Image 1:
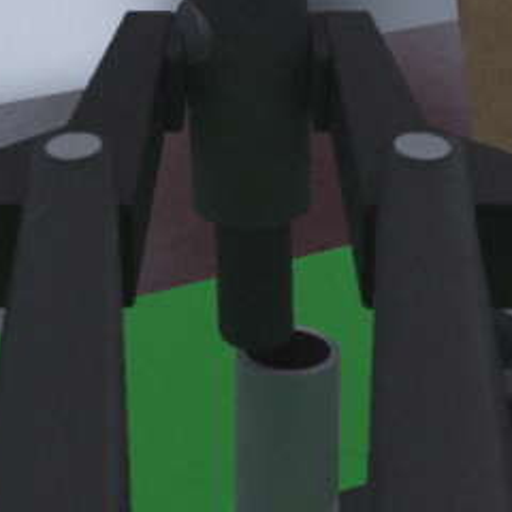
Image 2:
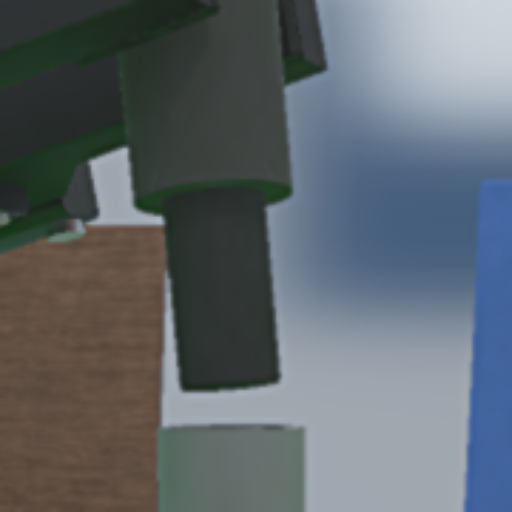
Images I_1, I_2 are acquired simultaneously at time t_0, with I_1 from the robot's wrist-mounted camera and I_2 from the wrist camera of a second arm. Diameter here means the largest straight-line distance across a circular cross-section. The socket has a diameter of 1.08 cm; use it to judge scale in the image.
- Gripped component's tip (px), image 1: (256, 329)
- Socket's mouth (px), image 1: (287, 349)
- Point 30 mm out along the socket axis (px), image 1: (289, 111)
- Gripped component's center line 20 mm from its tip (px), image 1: (251, 175)
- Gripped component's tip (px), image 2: (230, 387)
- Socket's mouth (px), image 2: (231, 426)
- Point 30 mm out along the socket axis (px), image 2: (228, 66)
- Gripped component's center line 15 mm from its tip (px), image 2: (215, 219)
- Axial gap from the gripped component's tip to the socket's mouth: 3 mm
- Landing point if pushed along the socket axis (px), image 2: (231, 424)
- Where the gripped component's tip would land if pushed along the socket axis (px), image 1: (255, 357)
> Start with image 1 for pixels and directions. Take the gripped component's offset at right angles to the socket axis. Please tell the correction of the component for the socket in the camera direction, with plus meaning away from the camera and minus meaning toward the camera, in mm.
+2 mm
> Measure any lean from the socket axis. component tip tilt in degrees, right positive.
2
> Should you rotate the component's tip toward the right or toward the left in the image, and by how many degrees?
Toward the left, 2°
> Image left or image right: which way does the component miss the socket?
Image left
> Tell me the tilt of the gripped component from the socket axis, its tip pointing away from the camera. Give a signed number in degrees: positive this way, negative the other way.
6
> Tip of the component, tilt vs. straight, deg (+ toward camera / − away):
-6°
